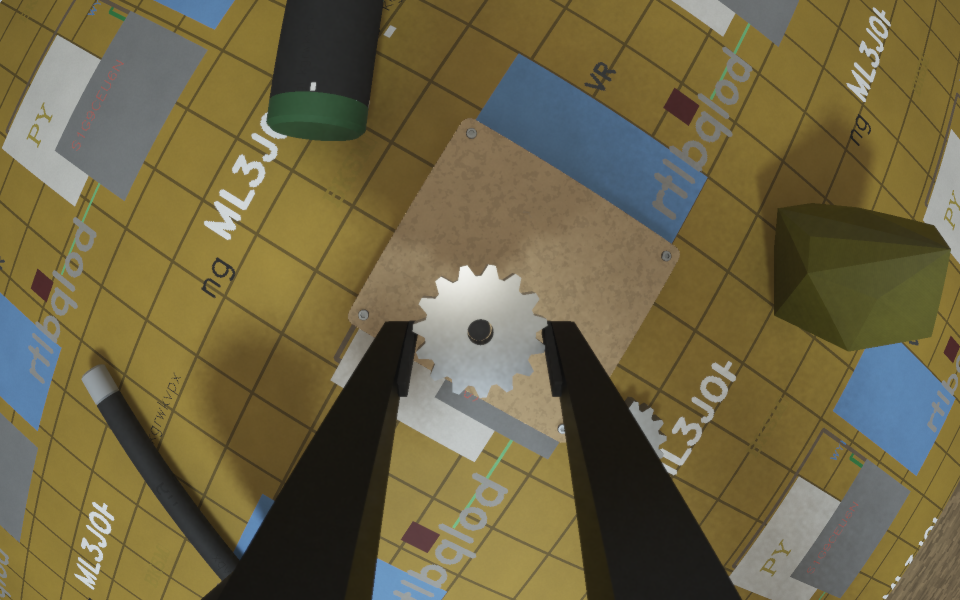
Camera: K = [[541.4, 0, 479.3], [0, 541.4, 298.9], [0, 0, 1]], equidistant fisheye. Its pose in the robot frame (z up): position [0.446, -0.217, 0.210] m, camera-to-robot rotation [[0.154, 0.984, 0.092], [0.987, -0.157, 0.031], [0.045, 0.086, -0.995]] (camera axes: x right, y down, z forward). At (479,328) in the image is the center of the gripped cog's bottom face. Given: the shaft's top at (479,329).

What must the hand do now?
It's lined up and straight, so guide it straight on.

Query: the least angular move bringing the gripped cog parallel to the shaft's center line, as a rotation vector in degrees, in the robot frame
[0, 0, 0]

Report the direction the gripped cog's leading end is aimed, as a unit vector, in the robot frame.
[0.00, 0.00, -1.00]

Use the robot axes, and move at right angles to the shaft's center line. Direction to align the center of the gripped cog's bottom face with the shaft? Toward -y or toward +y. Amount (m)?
0.000 m

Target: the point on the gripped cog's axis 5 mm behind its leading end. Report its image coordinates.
(480,330)

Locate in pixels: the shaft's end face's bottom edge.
(479,340)

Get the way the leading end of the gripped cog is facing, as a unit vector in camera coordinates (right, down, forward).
[-0.05, -0.09, 1.00]

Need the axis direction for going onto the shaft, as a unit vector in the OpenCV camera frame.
[-0.05, -0.09, 1.00]

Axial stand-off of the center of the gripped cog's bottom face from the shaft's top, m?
Can't tell exactly from nearly end-on: roughly 0.000 to 0.006 m. A side view would help.

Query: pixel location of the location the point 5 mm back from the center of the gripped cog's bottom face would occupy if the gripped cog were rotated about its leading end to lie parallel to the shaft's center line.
(480,330)

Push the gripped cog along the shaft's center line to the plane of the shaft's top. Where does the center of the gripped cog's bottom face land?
(479,328)
